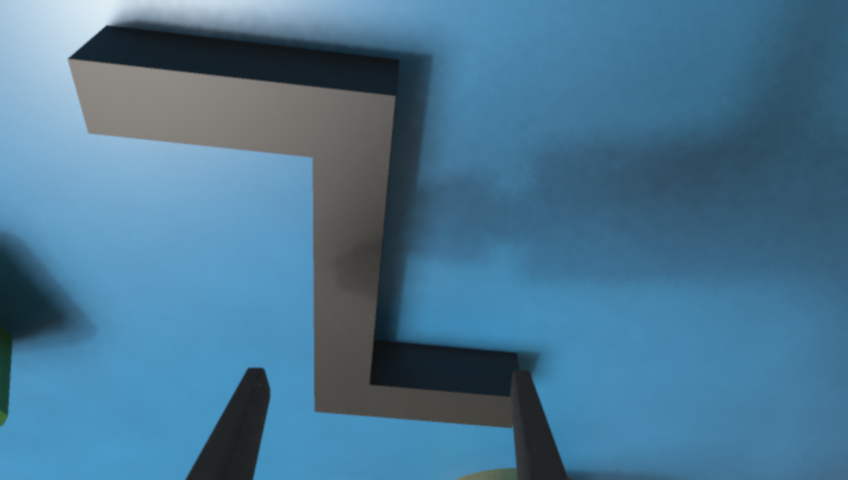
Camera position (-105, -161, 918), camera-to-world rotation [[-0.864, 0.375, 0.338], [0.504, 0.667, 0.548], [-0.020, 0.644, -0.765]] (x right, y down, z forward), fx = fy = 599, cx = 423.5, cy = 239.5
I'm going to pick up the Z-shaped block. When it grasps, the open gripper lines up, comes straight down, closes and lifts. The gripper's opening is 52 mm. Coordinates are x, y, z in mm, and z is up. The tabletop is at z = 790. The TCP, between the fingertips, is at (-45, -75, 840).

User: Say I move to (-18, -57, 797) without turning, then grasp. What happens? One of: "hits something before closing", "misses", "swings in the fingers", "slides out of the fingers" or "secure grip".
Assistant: secure grip

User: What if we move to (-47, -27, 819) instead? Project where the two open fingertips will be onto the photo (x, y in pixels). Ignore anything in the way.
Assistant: (398, 408) and (583, 410)

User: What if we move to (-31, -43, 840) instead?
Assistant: (306, 464) and (515, 467)
